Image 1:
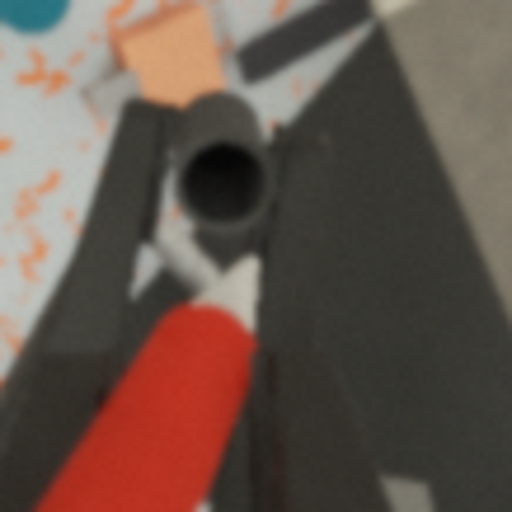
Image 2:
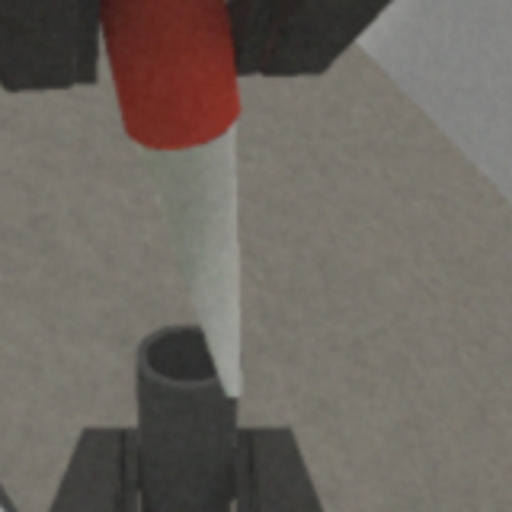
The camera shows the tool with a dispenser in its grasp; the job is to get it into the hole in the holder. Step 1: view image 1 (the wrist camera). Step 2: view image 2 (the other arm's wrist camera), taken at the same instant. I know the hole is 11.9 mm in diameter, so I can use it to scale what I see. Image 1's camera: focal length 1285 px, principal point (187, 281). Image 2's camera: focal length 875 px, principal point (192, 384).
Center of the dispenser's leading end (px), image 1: (250, 264)
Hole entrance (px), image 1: (223, 183)
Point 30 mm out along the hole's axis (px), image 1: (229, 237)
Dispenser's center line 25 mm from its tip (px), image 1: (221, 318)
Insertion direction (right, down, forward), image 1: [0.00, -0.29, 0.96]
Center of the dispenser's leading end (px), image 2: (233, 391)
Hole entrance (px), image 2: (188, 354)
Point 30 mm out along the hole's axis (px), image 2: (190, 152)
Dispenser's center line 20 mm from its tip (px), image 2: (209, 262)
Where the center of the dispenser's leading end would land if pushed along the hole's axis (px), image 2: (232, 403)
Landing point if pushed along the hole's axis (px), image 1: (249, 260)
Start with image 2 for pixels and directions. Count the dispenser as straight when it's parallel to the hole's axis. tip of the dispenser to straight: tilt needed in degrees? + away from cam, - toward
-2°
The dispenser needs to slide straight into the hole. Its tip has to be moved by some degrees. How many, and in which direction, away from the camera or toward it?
2 degrees, toward the camera.
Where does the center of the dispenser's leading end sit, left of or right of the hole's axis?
Right
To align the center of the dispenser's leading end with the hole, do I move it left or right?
Left
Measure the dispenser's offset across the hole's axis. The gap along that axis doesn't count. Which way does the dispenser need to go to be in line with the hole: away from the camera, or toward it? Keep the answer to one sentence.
It needs to go away from the camera.
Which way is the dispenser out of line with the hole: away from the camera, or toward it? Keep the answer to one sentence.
It is out of line toward the camera.
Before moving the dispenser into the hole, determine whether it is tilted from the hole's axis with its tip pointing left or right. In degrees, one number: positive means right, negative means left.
10
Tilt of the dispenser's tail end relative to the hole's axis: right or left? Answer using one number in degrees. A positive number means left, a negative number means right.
10
